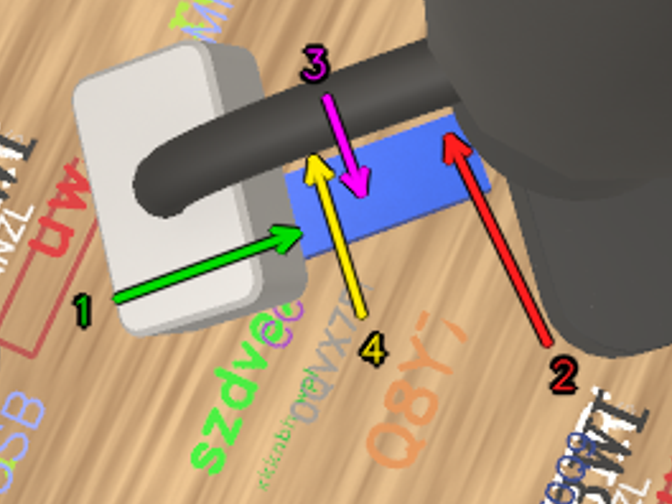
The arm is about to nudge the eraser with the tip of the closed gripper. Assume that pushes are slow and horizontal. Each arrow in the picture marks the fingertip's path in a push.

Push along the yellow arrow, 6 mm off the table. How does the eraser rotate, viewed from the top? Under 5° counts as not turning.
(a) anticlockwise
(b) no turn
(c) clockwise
c
